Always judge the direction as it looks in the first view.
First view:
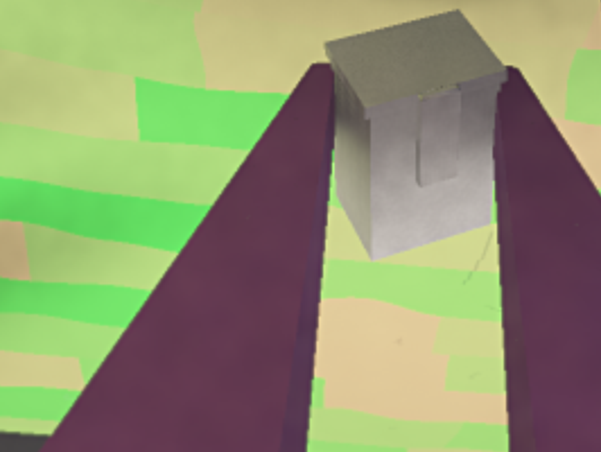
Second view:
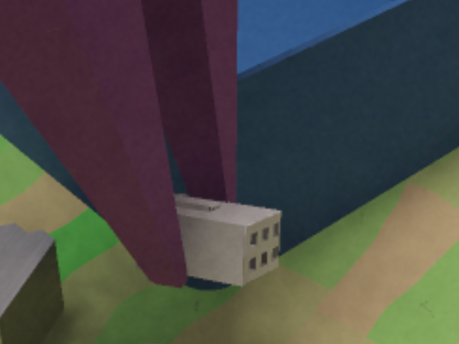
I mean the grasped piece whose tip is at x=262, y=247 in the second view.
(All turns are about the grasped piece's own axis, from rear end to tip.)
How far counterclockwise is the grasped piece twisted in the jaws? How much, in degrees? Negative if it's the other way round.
24

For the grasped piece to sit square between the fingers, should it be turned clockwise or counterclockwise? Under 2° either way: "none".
Clockwise
